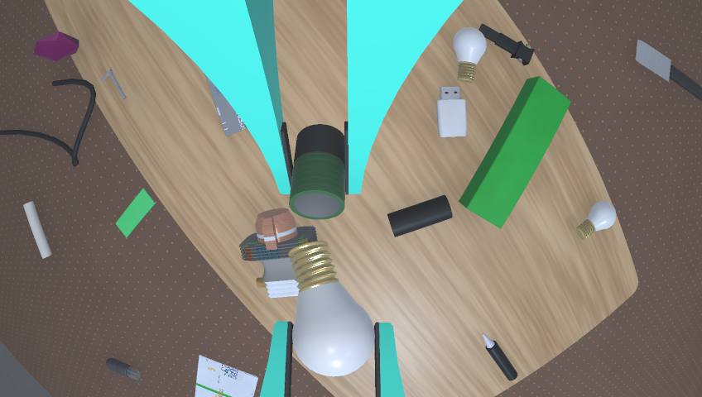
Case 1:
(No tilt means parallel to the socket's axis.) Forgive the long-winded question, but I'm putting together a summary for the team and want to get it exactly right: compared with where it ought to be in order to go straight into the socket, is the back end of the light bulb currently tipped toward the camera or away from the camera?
Away

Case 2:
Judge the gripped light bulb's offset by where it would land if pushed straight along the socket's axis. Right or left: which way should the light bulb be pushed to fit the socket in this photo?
It should be pushed to the right.

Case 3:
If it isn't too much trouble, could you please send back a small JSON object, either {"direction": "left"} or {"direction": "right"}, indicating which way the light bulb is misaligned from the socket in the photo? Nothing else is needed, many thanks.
{"direction": "left"}

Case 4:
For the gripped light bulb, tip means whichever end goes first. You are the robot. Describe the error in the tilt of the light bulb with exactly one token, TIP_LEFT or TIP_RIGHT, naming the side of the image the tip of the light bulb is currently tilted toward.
TIP_LEFT

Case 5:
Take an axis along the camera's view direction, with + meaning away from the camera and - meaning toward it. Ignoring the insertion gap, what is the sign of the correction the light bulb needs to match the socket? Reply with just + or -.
-

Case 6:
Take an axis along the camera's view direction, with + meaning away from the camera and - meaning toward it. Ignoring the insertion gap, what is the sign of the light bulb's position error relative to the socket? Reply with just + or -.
+
